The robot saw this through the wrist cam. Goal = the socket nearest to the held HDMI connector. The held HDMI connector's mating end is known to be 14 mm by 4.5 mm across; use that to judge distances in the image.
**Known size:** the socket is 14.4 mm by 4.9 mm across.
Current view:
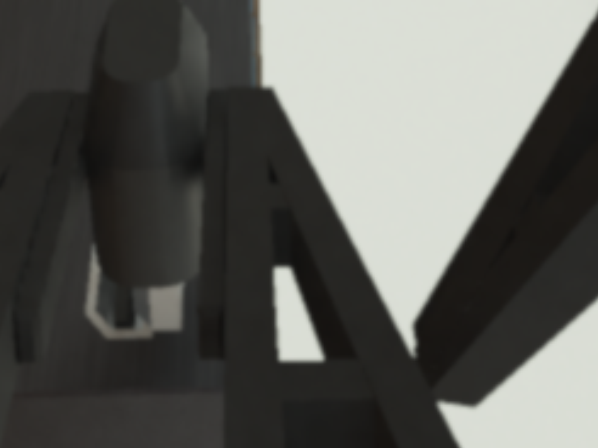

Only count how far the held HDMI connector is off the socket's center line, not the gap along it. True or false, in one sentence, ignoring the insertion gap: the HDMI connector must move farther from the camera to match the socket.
True, it must move farther from the camera.
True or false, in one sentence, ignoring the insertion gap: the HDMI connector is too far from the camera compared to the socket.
False, it is not too far from the camera.
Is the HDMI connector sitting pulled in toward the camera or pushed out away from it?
Pulled in toward the camera, 4.4 mm.
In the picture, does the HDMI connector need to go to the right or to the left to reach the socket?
It needs to go to the left.
